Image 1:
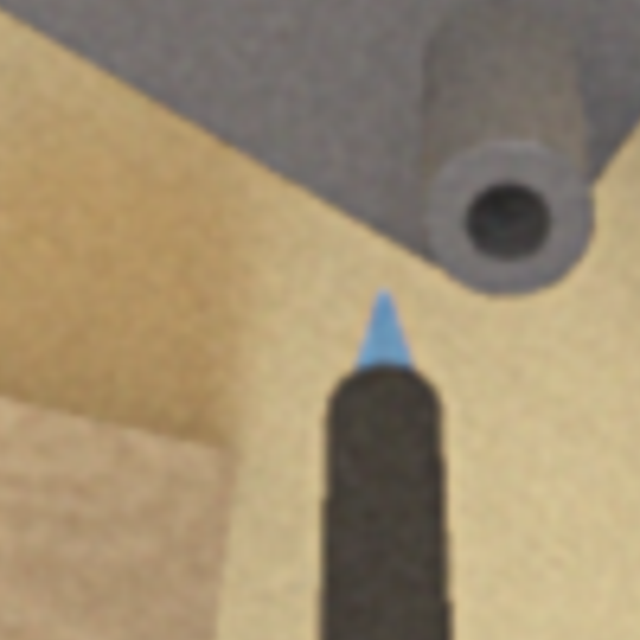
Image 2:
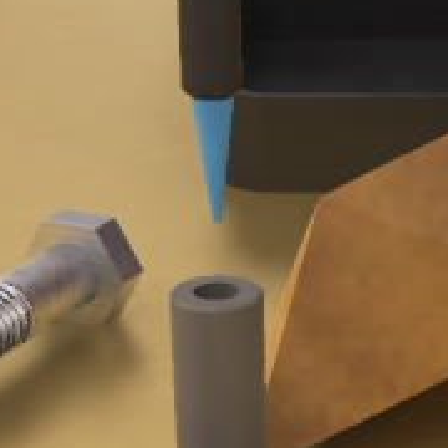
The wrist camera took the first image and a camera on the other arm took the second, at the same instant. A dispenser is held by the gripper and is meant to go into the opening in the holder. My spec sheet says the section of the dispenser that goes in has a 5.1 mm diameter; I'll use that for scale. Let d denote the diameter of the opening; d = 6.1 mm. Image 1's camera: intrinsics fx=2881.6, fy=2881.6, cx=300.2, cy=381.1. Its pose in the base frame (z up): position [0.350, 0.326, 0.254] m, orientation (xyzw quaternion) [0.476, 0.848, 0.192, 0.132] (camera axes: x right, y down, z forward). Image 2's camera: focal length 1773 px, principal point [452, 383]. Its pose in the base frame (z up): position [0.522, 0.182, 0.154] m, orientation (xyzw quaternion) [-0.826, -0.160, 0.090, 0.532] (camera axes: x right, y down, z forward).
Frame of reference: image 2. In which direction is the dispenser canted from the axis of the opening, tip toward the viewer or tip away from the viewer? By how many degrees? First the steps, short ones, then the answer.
Tip at [216, 221]
20 mm back along its center line: [211, 61]
If it were straight, that would be at [211, 62]
The difference has a component of 0.7 px away from the viewer
At about 2.12 px/mm, that's 0.7 / 2.12 = 0.3 mm
Its rear end leans asin(0.3 / 20) = 1° that way, so its tip points toward the viewer
Answer: 1 deg toward
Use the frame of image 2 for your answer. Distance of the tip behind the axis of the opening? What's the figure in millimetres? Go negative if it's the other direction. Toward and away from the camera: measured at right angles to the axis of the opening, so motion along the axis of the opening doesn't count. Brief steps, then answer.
Image 2: tip at [216, 221], opening at [216, 291]
Image 1: tip at [384, 297], opening at [508, 222]
Let g be the gap along the axis, d the offset away from image 2's camera, and s the offset to the right in image 2
s ≈ 0.4 mm
In image 2 it looks 8.7 mm out along the axis: 0.93 g + 0.37 d = 8.7
In image 1 it looks -8.5 mm across the axis (right is positive): 0.99 d - 0.12 s = -8.5
Solving: g = 12.8 mm, d = -8.5 mm
Answer: -8.5
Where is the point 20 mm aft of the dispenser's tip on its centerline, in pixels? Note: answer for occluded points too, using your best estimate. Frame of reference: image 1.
[384, 439]
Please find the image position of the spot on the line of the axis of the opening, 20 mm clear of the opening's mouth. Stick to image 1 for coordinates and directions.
[515, 347]
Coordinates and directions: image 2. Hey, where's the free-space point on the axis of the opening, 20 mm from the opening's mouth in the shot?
[211, 144]
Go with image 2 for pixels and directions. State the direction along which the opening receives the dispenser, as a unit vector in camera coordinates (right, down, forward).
[-0.02, 0.91, 0.42]
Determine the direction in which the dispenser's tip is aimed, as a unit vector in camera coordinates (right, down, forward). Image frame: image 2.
[-0.02, 0.92, 0.40]
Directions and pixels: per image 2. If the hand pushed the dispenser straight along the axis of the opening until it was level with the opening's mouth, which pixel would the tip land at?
[220, 316]
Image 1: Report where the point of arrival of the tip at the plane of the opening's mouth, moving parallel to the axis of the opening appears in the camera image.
[387, 220]
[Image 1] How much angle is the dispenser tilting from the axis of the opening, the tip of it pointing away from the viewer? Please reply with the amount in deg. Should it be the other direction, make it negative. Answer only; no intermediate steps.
0
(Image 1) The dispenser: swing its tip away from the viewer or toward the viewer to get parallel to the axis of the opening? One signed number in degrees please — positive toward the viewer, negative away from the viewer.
0
